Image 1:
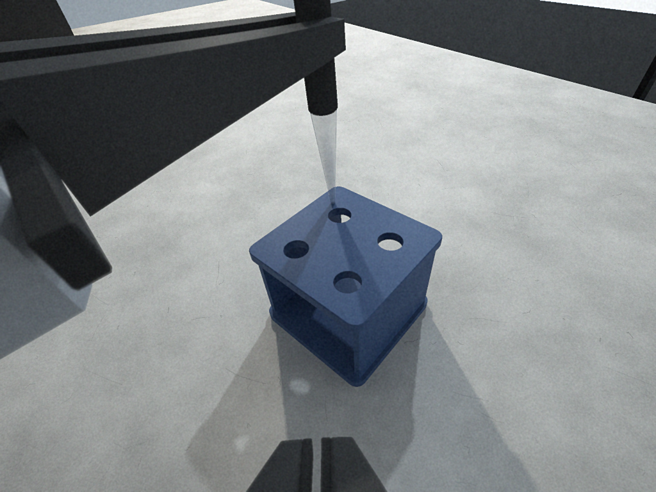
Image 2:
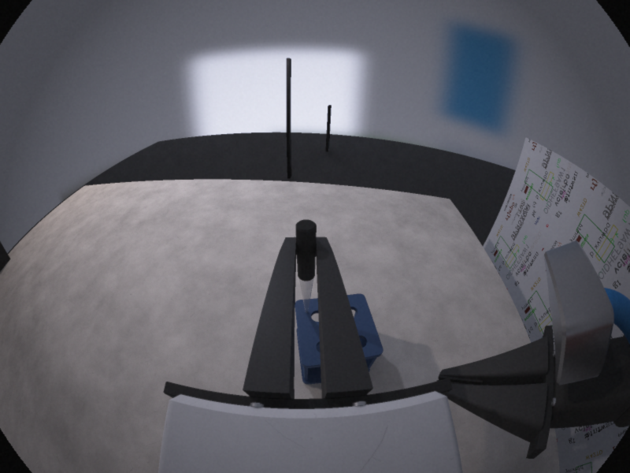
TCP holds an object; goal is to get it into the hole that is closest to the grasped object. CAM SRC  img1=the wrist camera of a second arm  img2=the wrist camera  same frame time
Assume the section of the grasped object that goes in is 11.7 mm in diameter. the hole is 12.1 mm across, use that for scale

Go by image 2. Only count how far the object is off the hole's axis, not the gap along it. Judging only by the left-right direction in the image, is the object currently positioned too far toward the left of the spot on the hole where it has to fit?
Yes
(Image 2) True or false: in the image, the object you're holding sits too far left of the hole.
True
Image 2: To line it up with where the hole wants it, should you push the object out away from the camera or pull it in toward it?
Pull in
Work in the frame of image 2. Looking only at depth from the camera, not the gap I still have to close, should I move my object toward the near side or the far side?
Toward the near side.
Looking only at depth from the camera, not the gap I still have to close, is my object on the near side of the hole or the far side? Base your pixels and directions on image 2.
It's on the far side.
